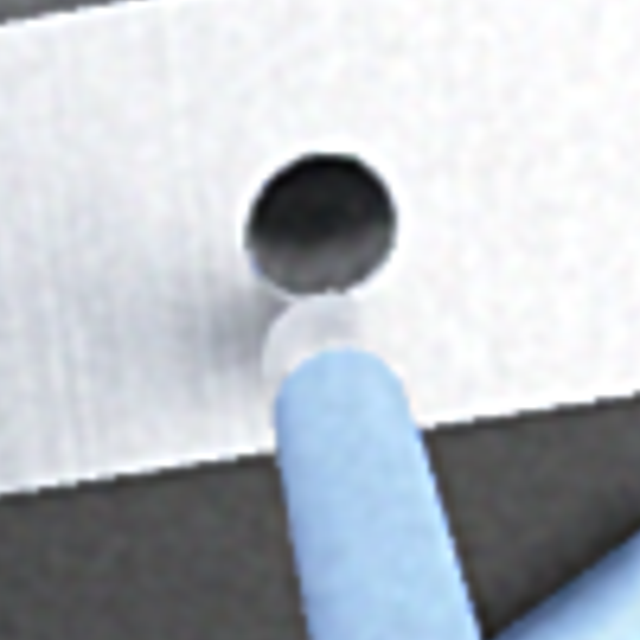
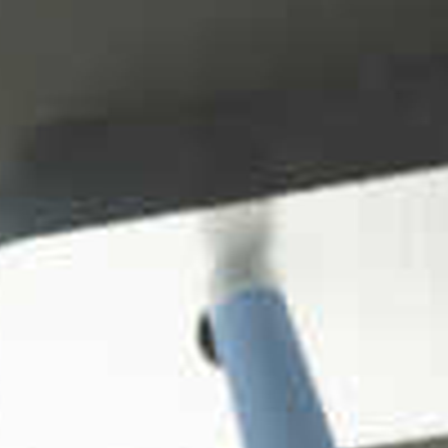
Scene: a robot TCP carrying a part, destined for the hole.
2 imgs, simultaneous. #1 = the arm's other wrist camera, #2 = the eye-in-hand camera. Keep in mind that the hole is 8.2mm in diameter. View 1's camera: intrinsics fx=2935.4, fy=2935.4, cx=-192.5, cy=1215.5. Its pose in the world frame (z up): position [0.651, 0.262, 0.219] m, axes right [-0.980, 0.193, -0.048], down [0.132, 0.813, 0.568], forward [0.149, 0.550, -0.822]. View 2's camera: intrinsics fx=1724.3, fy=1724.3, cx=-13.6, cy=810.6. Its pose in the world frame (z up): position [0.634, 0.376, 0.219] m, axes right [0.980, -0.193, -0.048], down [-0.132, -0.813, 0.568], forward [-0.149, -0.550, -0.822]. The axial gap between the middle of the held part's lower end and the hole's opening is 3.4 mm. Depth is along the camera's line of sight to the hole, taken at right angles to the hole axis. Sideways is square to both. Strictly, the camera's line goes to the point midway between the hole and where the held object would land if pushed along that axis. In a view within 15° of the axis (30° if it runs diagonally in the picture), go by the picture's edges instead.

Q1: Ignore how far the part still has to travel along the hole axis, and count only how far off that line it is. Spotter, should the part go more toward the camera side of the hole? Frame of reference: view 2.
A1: No

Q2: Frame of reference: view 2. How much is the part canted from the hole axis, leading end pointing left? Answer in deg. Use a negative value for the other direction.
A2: 1
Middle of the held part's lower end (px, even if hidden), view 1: (325, 351)
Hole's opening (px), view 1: (321, 229)
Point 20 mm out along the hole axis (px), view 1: (358, 341)
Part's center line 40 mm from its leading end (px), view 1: (387, 617)
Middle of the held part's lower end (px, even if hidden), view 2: (240, 284)
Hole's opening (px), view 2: (238, 332)
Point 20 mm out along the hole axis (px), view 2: (254, 406)
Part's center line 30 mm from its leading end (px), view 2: (275, 404)
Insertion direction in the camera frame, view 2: [0.05, -0.57, 0.82]
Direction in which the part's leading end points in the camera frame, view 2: [0.02, -0.58, 0.81]
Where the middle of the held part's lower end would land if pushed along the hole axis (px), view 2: (238, 273)
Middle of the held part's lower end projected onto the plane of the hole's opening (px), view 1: (320, 332)
